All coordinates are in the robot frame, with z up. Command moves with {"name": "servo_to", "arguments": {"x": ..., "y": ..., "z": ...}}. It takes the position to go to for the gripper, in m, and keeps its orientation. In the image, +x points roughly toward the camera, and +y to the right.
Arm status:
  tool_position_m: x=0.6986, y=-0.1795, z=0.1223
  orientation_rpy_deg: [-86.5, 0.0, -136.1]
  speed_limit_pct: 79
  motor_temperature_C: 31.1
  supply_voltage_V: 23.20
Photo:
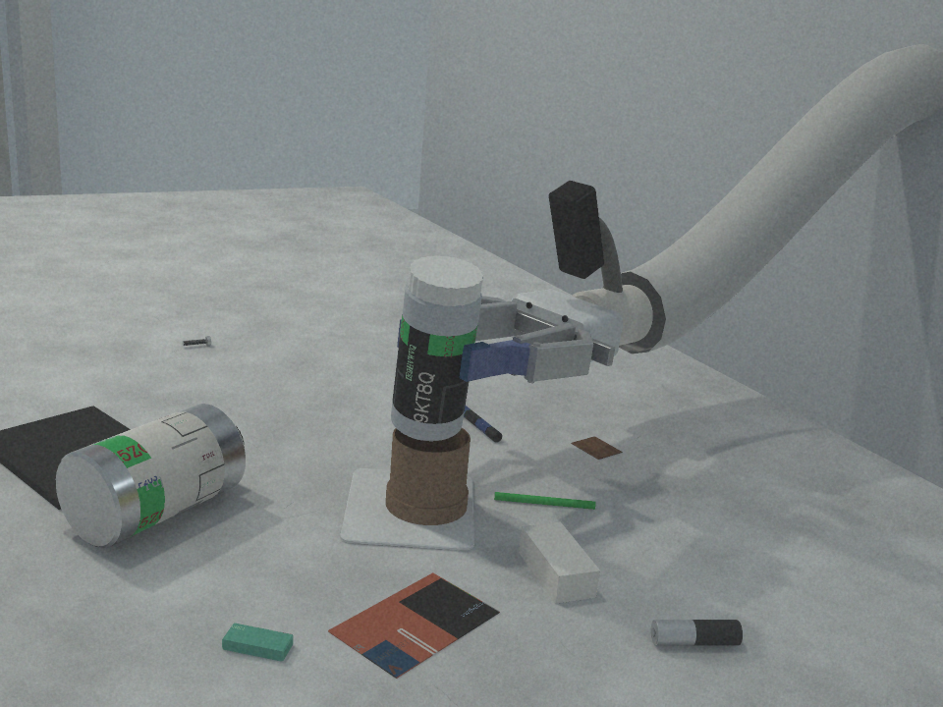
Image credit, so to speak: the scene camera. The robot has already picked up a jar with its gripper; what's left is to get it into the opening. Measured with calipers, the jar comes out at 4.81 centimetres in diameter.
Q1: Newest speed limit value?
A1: 79%

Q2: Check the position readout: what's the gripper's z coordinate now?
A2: 0.1223 m
